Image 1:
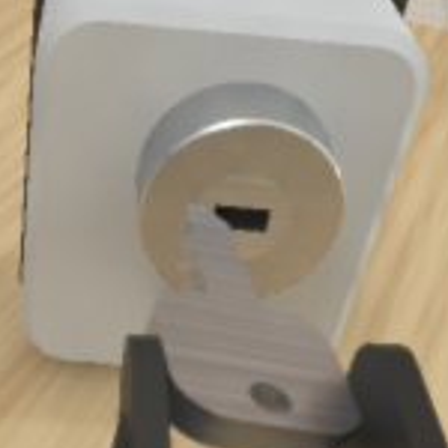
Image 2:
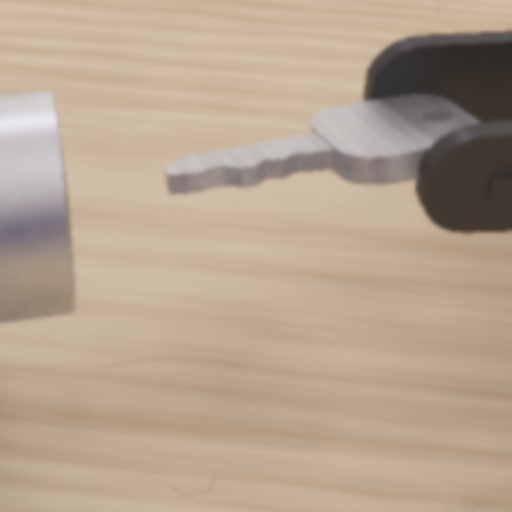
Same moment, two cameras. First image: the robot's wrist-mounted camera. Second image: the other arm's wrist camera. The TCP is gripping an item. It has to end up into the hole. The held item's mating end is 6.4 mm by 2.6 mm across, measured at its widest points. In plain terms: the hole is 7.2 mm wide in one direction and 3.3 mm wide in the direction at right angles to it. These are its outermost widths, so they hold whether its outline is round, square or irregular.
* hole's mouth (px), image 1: (240, 218)
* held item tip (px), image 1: (192, 214)
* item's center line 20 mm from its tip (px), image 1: (229, 319)
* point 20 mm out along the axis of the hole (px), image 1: (257, 311)
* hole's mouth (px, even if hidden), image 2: (63, 201)
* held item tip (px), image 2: (167, 182)
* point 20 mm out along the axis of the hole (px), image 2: (231, 182)
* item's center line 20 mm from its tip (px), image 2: (331, 150)
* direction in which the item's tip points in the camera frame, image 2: [-0.92, 0.16, -0.36]
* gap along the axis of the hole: 11.2 mm
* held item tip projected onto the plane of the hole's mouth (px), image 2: (67, 193)
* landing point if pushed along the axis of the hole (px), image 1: (187, 168)
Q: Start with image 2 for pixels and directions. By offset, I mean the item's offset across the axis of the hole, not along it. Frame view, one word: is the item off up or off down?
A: up
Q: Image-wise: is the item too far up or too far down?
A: Too far up
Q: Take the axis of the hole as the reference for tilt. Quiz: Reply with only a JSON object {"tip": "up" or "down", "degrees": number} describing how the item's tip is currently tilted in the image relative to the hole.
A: {"tip": "down", "degrees": 4}
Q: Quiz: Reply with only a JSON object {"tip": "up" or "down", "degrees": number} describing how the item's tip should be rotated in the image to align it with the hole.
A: {"tip": "up", "degrees": 4}
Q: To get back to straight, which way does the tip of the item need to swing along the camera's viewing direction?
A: Away from the camera
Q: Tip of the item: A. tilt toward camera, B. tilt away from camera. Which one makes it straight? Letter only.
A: B
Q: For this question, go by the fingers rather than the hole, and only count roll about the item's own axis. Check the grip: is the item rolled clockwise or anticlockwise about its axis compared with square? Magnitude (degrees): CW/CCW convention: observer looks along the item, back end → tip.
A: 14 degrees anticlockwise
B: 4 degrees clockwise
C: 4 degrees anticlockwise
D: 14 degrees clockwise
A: D
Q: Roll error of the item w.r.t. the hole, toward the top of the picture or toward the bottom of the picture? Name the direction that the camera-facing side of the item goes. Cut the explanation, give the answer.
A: up
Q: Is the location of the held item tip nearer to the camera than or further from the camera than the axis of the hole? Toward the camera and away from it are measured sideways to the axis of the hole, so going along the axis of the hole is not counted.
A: nearer
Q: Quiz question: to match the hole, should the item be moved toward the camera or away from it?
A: Away from it
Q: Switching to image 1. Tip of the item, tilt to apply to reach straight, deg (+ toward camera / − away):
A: -2°
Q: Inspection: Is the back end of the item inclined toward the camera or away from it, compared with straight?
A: The back end is inclined 2° away from the camera.
